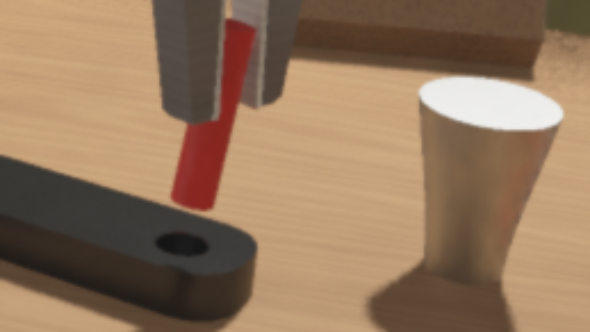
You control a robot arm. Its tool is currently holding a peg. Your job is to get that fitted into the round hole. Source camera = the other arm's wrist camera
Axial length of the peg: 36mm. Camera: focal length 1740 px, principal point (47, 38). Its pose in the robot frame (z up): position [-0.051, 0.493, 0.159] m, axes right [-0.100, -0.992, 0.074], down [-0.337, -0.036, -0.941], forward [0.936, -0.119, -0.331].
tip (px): (192, 201)
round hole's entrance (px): (182, 243)
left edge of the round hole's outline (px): (155, 240)
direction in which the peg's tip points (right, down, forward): [-0.19, 0.94, 0.27]
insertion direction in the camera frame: [-0.07, 0.94, 0.33]
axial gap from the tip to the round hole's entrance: 12 mm
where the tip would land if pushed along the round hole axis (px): (185, 258)

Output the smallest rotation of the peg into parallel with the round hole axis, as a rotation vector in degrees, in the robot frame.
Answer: [-7, -3, 0]

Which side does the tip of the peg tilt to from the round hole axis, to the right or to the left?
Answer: left

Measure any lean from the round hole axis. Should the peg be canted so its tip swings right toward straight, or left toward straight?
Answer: Right

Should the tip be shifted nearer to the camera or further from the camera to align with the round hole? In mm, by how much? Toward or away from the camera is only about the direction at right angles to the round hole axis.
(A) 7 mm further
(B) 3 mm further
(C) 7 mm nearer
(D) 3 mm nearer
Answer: A

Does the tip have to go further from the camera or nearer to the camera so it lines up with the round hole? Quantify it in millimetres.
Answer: further, 7 mm

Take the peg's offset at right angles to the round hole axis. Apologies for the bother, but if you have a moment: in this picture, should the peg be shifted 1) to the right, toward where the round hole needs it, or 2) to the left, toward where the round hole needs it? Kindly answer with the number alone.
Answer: 2

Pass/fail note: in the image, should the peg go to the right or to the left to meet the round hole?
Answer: To the left

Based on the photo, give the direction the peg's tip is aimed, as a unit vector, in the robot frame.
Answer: [-0.05, 0.13, -0.99]

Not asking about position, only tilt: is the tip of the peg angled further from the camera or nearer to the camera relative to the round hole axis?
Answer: nearer

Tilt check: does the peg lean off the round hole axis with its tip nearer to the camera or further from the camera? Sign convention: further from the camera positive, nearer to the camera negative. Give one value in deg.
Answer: -4.5

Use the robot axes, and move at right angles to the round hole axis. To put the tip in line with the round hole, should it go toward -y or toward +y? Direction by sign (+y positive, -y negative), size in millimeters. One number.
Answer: 0
